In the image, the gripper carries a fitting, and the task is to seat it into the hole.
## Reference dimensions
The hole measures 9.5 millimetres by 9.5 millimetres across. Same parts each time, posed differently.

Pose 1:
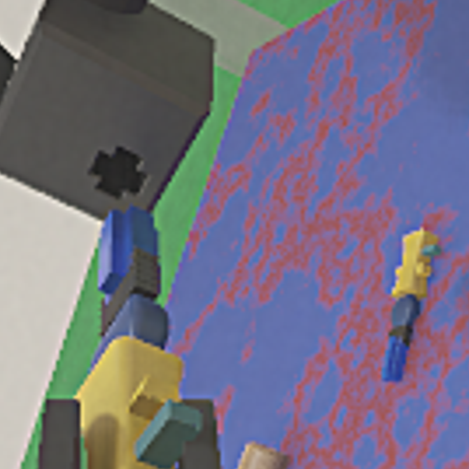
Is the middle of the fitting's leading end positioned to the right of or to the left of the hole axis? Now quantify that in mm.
3.3 mm right
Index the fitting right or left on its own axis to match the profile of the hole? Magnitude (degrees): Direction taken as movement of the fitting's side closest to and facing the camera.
1.9° left
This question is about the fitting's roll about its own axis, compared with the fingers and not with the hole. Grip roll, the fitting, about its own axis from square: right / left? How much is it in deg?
27.5° right
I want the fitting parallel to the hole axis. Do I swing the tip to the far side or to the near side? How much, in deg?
0.9° to the far side
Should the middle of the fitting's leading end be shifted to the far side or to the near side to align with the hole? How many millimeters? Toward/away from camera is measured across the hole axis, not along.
3.5 mm to the near side
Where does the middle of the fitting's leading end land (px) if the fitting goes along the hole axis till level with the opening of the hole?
(134, 194)

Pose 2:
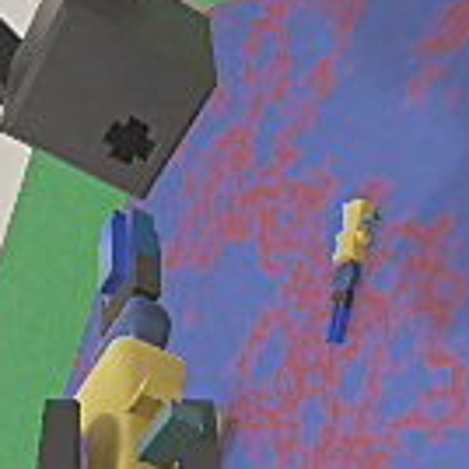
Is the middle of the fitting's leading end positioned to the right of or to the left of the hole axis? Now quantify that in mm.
0.0 mm
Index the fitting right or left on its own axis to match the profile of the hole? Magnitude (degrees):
0.0°
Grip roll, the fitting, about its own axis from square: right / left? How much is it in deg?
28.2° right
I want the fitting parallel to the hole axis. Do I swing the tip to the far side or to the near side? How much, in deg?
0.2° to the near side
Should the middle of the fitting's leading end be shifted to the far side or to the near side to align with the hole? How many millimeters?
0.0 mm
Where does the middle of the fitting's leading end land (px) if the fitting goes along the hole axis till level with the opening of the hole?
(130, 142)

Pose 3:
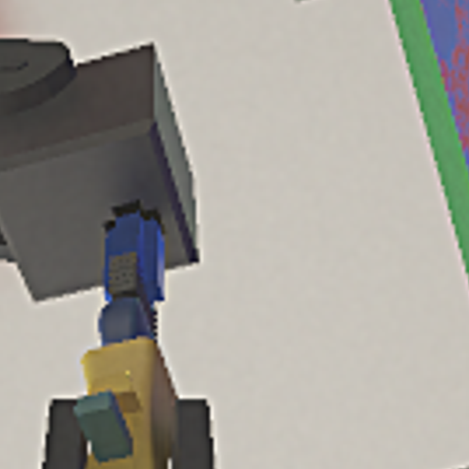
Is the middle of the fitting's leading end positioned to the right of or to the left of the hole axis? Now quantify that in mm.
0.1 mm right
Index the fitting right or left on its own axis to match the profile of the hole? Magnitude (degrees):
0.0°
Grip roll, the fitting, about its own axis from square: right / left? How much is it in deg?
17.4° left
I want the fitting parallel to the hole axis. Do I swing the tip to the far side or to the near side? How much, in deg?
0.0°
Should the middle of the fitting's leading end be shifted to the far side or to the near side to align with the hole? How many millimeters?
0.0 mm
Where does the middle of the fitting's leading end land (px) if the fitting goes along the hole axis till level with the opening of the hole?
(135, 228)

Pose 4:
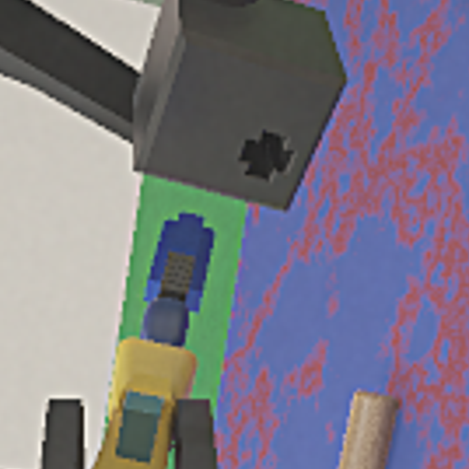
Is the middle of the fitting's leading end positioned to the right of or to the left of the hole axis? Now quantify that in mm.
16.0 mm left
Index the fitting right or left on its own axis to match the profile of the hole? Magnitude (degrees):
8.4° right
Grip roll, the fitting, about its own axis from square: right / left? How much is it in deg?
7.4° right
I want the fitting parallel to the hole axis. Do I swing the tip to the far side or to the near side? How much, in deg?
2.7° to the near side
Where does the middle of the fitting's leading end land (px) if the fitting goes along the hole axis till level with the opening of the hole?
(184, 164)

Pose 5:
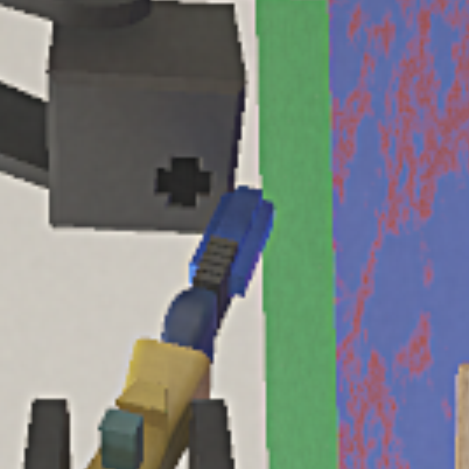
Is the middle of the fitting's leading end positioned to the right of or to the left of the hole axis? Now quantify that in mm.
10.8 mm right
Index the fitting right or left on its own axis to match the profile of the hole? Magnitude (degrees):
1.8° right
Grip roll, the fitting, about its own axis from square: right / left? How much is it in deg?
1.4° left
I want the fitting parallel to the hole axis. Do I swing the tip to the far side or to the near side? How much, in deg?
4.6° to the far side
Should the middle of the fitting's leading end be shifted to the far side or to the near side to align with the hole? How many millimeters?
1.9 mm to the near side
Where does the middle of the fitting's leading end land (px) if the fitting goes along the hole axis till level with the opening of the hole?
(247, 185)

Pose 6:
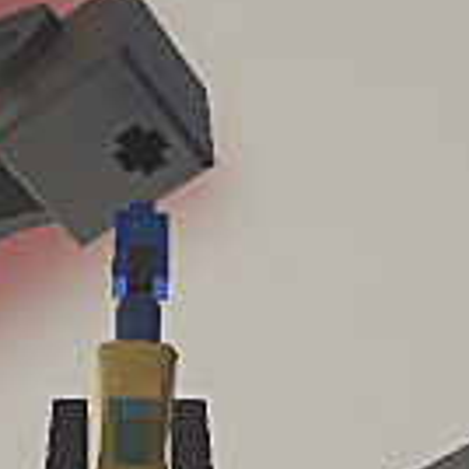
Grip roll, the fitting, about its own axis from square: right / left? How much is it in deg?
0.7° right
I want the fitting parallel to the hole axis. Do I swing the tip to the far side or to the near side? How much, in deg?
1.3° to the far side
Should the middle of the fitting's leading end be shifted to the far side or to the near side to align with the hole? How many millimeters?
2.7 mm to the near side
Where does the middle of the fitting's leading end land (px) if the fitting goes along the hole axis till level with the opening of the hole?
(142, 163)

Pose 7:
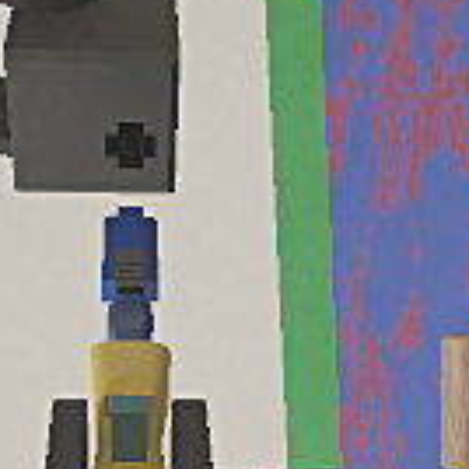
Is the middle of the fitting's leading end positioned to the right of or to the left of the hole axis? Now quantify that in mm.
0.0 mm
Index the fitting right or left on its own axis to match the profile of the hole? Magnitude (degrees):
0.0°
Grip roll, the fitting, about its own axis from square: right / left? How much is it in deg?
0.0°
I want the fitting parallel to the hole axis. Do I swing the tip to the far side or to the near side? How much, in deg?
0.0°
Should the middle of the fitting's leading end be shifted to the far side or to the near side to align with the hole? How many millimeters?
0.0 mm
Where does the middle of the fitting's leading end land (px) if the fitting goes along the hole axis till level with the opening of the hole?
(131, 146)

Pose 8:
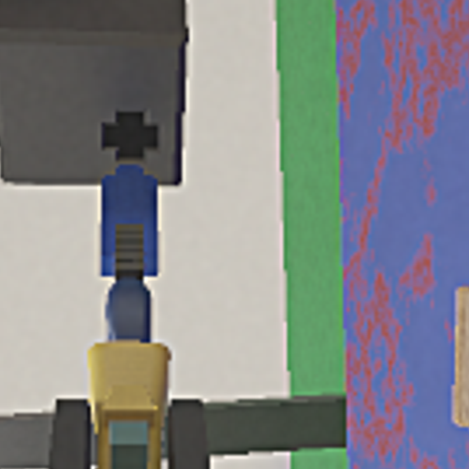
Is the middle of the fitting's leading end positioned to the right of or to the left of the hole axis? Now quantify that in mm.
0.3 mm left
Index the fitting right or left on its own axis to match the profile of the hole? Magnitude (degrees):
0.0°
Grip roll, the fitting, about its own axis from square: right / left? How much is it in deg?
0.0°
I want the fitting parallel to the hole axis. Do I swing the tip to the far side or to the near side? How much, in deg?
5.4° to the far side
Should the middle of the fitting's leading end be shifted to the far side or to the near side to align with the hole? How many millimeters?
2.7 mm to the near side
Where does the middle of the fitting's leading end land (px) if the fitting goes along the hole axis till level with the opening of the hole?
(129, 150)
